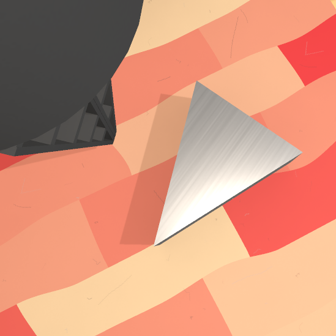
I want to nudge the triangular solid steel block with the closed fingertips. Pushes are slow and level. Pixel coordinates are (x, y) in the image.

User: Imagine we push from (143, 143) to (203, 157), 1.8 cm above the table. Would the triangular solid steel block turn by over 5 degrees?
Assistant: No
